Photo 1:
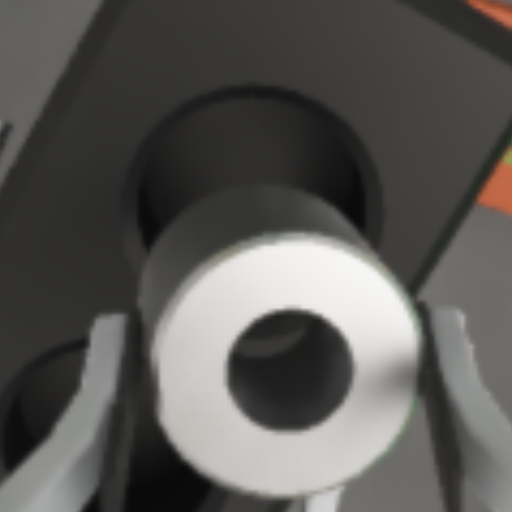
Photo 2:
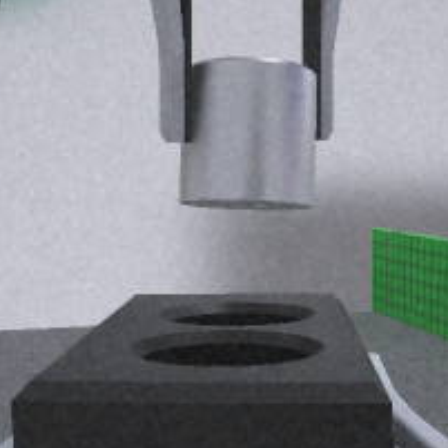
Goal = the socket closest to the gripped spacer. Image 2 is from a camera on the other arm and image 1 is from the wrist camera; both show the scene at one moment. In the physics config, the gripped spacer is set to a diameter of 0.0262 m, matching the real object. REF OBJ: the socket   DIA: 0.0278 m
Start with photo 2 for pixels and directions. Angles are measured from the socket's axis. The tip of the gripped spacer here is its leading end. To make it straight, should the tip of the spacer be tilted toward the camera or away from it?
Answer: The tip should be tilted 5.8° away from the camera.
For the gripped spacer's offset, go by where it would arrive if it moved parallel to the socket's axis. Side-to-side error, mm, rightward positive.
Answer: 2.1 mm
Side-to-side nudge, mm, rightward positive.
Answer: -2.1 mm
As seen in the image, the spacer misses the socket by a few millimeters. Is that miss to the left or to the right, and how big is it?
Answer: To the right, 2.1 mm
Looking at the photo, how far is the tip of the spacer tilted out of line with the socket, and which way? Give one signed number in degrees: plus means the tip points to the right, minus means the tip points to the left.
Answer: -2.5°
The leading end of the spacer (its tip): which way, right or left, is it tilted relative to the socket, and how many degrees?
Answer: Left, 2.5°
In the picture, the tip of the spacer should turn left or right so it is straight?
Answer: right
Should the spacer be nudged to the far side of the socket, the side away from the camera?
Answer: Yes
